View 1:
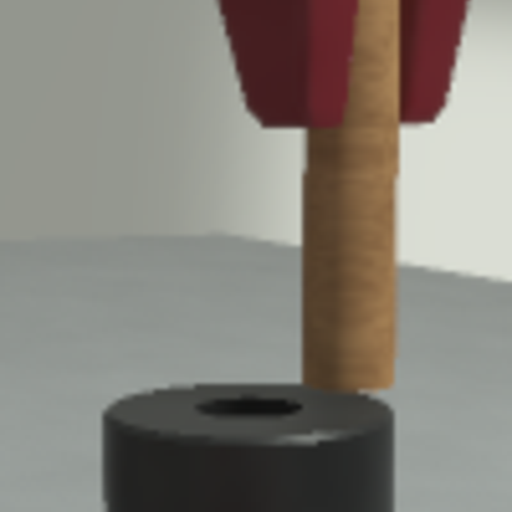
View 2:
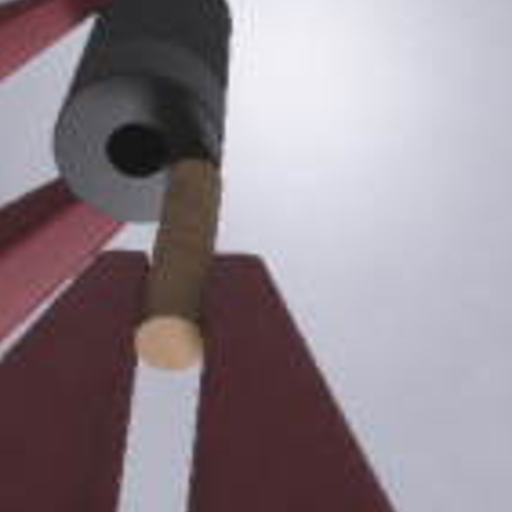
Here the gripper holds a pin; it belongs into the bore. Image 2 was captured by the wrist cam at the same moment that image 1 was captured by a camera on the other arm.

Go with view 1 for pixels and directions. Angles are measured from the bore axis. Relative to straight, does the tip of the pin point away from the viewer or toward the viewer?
away
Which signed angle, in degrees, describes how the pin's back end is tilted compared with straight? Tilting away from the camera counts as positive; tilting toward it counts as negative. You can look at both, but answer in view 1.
-2.0°
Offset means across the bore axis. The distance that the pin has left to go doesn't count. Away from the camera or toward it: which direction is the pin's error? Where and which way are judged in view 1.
Away from the camera.
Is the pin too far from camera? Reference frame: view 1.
Yes
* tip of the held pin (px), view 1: (348, 382)
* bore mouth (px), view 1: (248, 407)
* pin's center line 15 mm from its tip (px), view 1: (350, 157)
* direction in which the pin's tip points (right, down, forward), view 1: [-0.01, 0.99, 0.15]
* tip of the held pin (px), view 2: (194, 183)
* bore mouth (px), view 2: (136, 150)
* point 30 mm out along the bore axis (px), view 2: (104, 299)
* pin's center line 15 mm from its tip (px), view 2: (183, 256)
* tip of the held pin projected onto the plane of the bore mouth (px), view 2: (195, 178)
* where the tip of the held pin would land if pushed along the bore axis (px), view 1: (348, 399)
